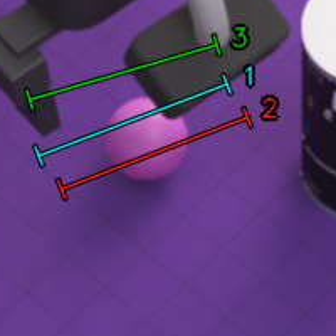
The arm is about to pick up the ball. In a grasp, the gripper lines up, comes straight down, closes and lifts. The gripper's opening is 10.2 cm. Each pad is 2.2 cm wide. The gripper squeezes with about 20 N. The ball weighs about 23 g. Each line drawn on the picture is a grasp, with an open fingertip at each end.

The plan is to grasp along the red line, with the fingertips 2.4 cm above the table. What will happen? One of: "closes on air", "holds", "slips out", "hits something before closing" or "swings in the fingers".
holds
